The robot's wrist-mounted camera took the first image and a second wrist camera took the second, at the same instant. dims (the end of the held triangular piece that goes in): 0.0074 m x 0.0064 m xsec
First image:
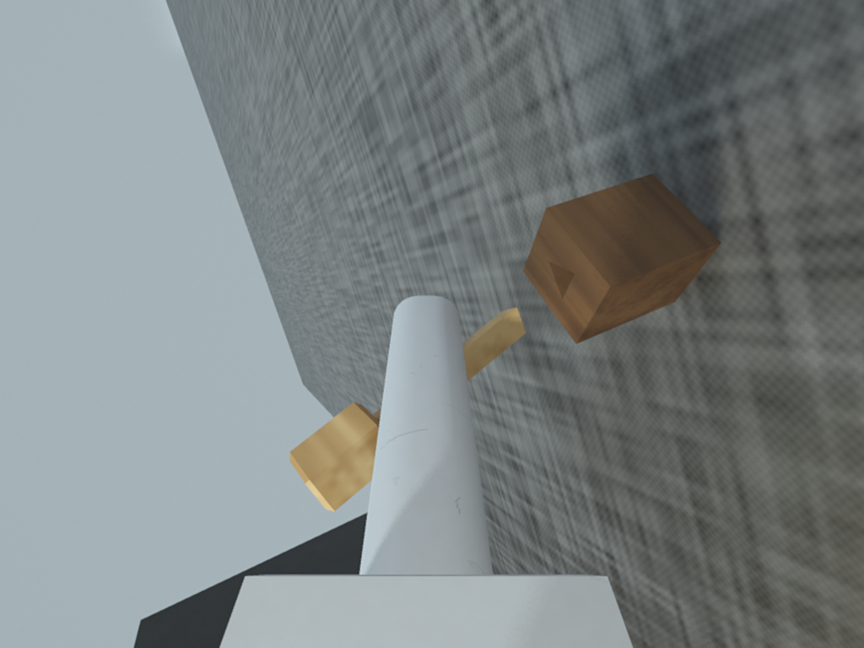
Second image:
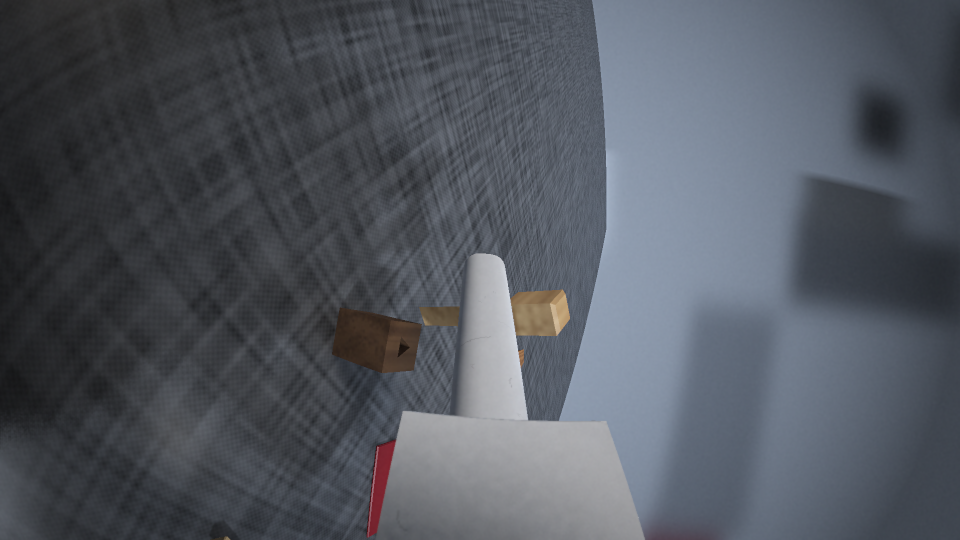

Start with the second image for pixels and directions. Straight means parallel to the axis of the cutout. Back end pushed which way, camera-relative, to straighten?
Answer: Away from the camera.
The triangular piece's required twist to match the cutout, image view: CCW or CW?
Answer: CW
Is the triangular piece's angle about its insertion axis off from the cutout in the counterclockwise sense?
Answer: Yes.
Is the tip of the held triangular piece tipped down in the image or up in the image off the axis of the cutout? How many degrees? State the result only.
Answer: Down, 7°
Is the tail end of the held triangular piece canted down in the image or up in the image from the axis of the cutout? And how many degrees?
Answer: Up, 7°
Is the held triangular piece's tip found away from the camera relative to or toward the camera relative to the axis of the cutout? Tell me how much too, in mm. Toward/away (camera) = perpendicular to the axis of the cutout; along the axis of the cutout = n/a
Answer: Away, 2 mm
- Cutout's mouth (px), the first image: (561, 278)
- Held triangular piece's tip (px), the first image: (516, 316)
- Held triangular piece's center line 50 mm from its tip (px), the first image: (330, 466)
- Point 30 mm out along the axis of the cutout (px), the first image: (426, 328)
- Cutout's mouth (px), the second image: (402, 347)
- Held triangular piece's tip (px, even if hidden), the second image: (424, 313)
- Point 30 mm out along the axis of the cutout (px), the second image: (474, 365)
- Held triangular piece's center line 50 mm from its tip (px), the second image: (546, 312)
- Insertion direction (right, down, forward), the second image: [-0.90, -0.11, 0.41]
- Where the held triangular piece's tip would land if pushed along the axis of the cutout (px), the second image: (413, 311)
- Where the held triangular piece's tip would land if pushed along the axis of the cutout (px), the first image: (536, 308)
